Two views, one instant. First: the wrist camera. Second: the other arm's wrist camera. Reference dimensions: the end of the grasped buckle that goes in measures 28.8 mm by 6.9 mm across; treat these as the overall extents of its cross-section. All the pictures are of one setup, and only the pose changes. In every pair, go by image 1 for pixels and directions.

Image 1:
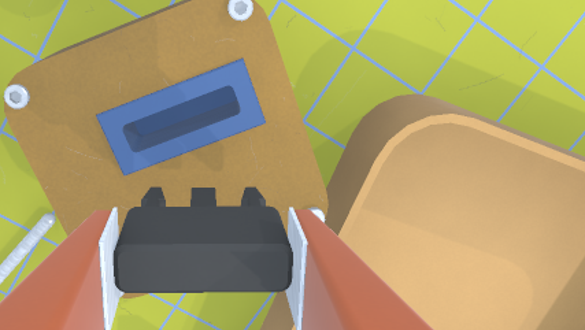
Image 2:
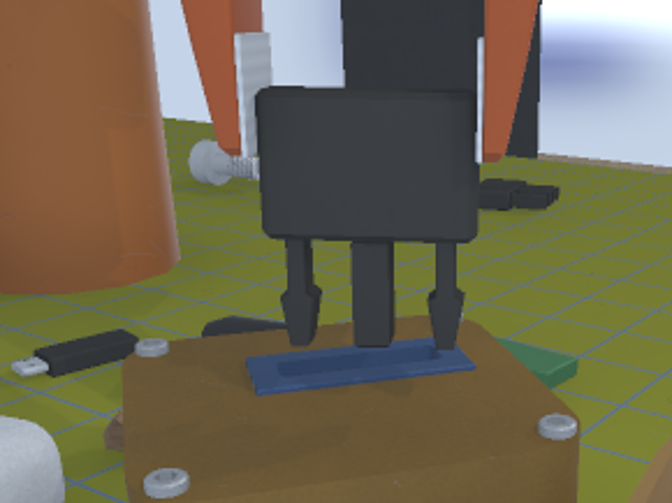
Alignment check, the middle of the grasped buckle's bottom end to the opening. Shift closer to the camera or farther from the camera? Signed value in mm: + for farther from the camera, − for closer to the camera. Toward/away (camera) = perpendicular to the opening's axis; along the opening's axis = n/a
-17
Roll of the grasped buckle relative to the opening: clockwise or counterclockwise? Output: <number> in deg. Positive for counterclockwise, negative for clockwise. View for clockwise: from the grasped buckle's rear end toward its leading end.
-21.2
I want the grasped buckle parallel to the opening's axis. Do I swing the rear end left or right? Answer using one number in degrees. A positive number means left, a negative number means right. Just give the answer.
0.4
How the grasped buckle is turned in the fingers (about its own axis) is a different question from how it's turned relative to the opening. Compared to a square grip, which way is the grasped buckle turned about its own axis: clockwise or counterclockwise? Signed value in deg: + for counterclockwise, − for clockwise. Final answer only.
0.0
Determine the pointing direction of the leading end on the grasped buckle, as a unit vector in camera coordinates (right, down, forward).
[-0.03, -0.34, 0.94]

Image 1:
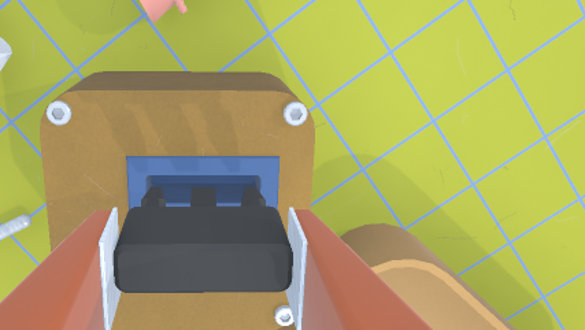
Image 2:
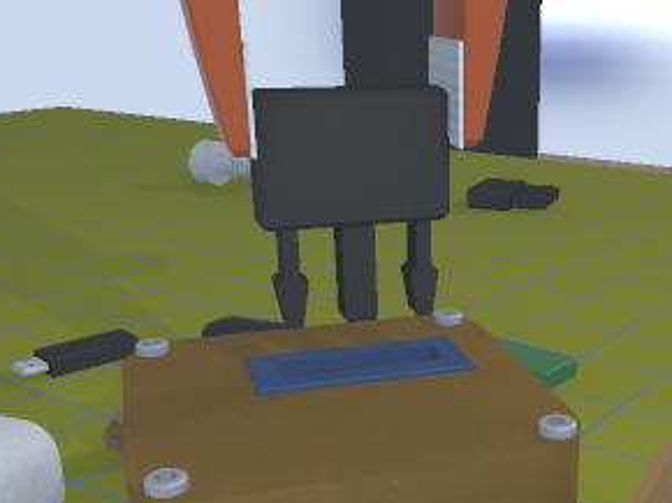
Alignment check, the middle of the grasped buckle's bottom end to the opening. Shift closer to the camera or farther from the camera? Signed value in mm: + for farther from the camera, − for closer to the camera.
0
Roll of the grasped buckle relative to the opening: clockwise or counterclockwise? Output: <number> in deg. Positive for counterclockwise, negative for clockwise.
0.0
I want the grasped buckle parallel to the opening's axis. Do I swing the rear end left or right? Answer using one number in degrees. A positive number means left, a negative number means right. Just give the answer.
0.0
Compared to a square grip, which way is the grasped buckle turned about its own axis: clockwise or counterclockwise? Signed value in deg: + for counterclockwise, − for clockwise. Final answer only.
0.0
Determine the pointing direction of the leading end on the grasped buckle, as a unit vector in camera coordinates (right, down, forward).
[-0.03, -0.34, 0.94]

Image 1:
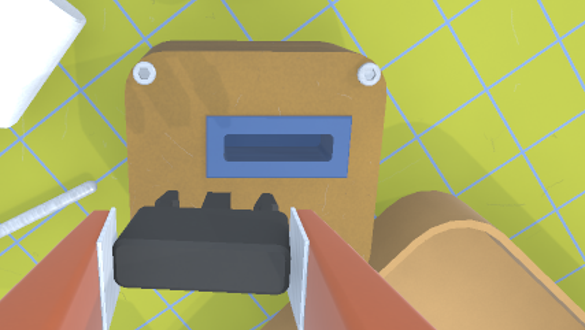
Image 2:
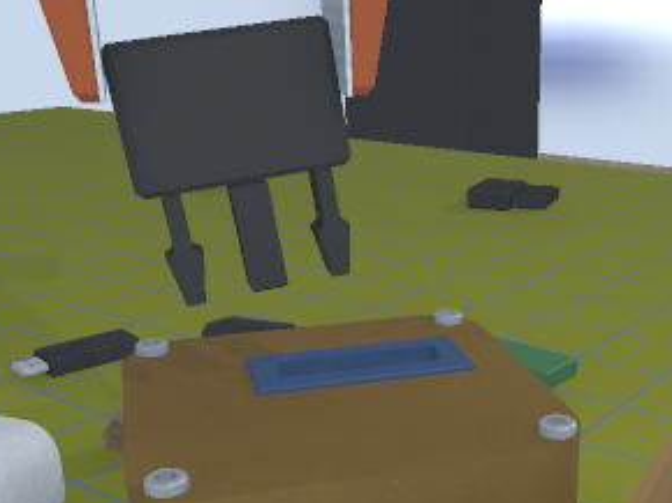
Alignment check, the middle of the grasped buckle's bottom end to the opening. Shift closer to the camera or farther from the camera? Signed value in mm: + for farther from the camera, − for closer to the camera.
-5
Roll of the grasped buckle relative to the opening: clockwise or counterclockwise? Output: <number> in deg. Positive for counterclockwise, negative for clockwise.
0.0
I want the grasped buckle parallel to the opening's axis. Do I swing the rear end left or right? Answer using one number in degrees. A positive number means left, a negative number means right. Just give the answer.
-5.9
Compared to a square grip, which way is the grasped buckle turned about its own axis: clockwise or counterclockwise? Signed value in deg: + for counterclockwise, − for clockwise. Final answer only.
-0.1
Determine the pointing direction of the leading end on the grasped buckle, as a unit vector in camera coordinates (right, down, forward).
[0.09, -0.29, 0.95]
